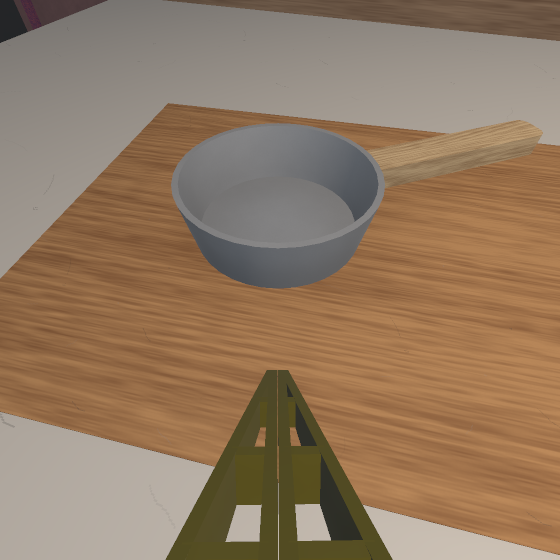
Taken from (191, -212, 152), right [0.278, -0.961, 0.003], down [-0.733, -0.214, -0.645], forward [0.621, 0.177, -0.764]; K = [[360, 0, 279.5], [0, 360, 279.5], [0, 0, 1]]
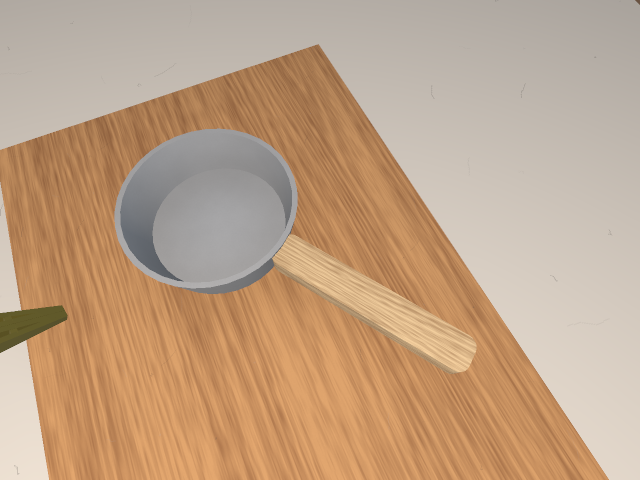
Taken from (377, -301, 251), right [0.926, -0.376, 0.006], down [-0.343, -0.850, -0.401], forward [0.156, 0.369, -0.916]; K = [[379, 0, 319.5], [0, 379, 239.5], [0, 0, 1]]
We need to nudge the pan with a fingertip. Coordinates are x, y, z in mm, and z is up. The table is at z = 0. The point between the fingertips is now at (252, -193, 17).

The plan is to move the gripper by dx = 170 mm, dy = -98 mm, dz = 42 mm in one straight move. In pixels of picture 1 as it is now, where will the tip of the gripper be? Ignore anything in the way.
(532, 113)

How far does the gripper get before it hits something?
All the way
